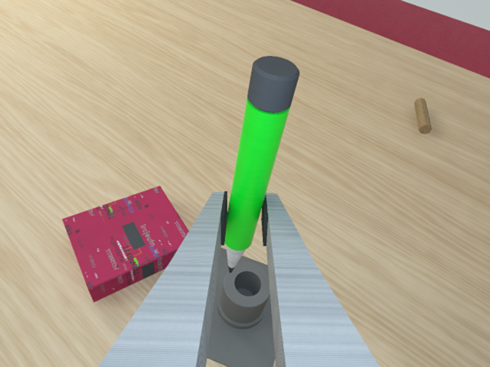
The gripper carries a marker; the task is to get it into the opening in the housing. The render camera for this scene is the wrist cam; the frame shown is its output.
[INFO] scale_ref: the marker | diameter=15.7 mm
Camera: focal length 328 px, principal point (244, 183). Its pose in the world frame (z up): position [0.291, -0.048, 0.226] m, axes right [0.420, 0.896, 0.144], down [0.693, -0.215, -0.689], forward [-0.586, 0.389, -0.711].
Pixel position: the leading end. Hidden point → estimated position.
(230, 271)
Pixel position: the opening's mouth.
(247, 283)
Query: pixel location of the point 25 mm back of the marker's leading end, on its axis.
(235, 249)
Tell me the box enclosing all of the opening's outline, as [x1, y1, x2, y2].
[234, 271, 261, 296]
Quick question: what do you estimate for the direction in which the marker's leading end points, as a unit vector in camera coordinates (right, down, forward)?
[-0.14, 0.69, 0.71]
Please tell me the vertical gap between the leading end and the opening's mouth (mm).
10.9
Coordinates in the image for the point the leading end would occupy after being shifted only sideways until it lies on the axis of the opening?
(250, 275)
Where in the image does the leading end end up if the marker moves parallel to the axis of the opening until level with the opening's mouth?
(228, 280)
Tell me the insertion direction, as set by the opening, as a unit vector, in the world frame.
[0.00, 0.00, -1.00]
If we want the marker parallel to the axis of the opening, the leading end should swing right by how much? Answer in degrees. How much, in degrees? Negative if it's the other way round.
0
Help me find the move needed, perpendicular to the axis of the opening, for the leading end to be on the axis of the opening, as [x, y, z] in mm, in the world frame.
[6.4, 10.9, 0.0]
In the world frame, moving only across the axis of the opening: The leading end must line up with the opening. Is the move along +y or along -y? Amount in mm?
10.9 mm +y
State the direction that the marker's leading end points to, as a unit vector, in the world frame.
[0.00, 0.00, -1.00]
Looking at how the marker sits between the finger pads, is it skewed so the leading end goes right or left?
Left
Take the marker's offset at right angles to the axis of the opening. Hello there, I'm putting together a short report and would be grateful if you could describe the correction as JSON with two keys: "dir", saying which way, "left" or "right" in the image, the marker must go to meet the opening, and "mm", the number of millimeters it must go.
{"dir": "right", "mm": 12.5}
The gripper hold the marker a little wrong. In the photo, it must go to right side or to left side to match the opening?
Right side
